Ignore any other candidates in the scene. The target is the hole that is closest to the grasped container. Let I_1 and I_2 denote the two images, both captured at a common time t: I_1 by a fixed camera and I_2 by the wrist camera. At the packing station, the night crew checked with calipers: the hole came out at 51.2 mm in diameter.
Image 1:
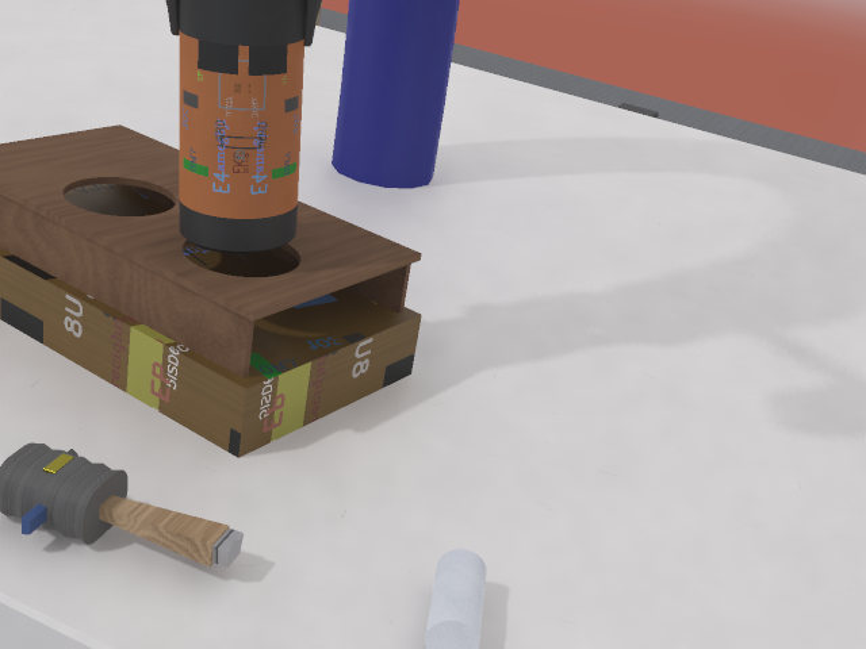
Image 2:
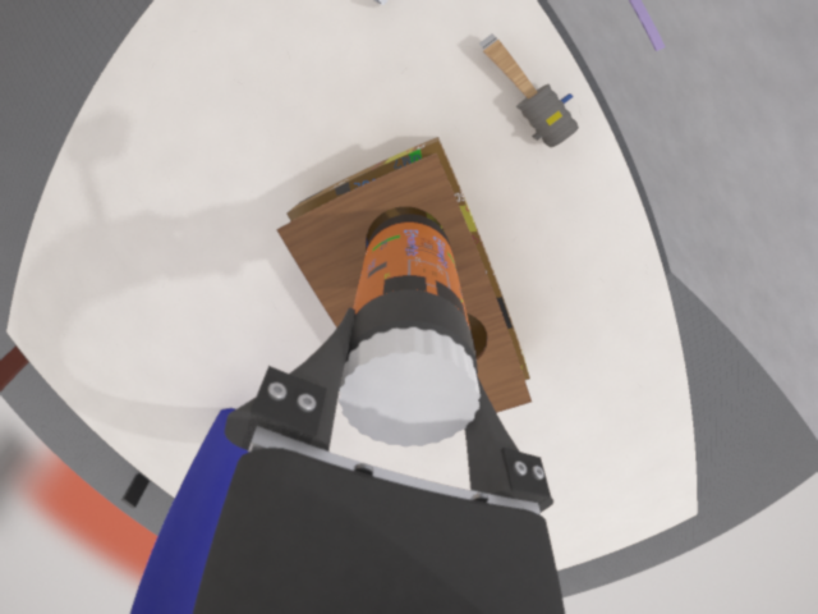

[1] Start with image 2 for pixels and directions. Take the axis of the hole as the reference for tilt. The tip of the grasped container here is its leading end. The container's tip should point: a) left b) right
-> b

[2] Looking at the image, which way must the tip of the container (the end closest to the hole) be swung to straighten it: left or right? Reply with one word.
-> right

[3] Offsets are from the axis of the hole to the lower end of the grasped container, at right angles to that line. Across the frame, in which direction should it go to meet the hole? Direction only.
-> left

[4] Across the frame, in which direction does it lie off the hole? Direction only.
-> right

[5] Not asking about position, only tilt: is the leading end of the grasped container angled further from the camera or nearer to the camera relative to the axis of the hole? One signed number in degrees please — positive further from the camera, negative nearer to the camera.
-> -1
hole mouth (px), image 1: (242, 253)
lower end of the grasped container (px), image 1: (238, 234)
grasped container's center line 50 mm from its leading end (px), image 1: (240, 121)
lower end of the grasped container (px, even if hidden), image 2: (409, 252)
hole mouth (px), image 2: (406, 246)
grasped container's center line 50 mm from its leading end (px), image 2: (409, 295)
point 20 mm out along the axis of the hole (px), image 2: (403, 258)
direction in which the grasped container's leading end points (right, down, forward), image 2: [0.00, -0.54, 0.84]
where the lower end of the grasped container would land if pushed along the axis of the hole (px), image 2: (410, 246)
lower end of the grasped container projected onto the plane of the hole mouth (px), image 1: (236, 252)
